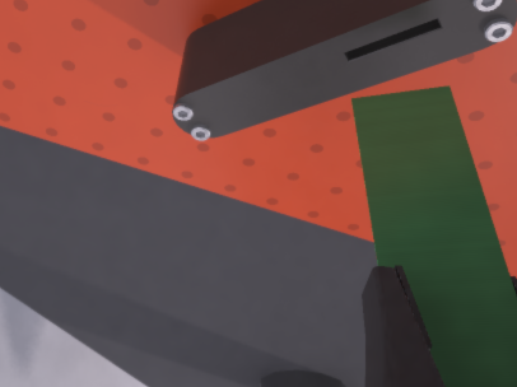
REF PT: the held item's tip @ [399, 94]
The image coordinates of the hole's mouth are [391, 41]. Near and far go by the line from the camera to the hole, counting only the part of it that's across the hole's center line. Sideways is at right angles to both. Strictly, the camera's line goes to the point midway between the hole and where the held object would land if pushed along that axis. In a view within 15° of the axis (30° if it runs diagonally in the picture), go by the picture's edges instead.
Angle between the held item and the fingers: 16°
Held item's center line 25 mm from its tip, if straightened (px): [413, 175]
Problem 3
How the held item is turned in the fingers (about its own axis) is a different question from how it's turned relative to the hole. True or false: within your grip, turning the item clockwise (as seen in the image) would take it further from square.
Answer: False
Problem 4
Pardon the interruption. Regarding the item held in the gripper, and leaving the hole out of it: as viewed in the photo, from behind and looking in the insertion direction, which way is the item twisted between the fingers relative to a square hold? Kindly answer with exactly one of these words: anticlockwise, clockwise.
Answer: anticlockwise
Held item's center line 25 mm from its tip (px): [419, 178]
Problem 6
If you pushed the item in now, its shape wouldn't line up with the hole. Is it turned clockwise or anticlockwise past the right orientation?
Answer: It's turned clockwise past it.
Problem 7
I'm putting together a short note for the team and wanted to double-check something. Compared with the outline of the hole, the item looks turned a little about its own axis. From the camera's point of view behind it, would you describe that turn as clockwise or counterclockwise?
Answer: Clockwise
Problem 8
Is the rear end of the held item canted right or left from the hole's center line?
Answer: Right
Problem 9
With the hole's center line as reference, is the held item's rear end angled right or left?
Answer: Right
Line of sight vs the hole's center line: 40°
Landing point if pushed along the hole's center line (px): [392, 56]
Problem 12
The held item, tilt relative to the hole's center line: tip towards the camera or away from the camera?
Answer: Towards
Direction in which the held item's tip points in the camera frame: [0.08, -0.77, 0.64]
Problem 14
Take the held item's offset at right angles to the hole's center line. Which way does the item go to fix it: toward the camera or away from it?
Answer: Toward the camera, 5 mm.
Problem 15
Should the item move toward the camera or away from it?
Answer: toward
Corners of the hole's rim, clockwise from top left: [344, 53], [437, 19], [441, 28], [348, 61]
